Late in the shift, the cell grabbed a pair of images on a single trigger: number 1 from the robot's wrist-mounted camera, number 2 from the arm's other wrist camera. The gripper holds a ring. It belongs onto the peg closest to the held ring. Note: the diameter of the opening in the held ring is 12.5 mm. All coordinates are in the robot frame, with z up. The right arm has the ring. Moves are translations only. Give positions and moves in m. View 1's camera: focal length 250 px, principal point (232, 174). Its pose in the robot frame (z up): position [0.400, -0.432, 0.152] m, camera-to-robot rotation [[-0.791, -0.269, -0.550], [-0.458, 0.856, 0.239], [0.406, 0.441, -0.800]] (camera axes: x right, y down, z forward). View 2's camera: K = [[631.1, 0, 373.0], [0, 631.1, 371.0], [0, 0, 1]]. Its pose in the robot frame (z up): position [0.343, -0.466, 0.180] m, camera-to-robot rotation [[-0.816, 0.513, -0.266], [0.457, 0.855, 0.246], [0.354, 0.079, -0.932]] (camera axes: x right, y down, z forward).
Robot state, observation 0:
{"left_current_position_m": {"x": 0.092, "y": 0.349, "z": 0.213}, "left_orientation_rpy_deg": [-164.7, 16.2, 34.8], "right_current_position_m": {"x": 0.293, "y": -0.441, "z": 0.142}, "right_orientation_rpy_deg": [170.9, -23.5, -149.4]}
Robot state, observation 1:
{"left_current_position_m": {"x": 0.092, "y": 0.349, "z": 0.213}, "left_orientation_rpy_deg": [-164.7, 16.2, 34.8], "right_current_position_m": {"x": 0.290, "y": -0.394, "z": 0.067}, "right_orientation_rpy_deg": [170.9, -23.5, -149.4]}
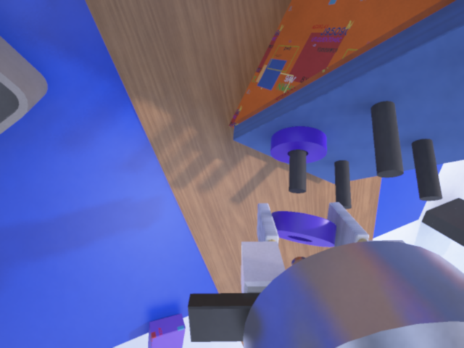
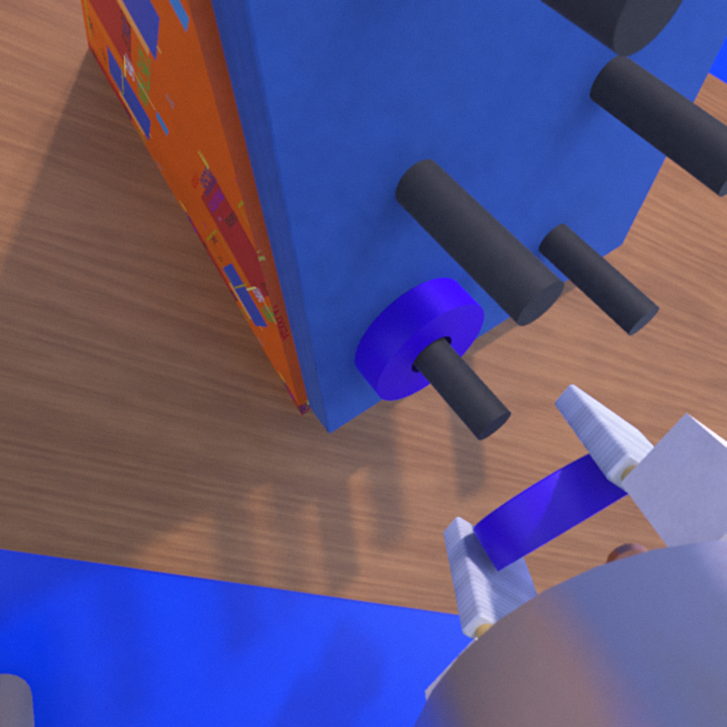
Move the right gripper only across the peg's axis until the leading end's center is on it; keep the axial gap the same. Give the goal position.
{"x": 0.286, "y": -0.389, "z": 0.061}

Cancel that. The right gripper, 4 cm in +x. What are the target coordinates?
{"x": 0.330, "y": -0.394, "z": 0.067}
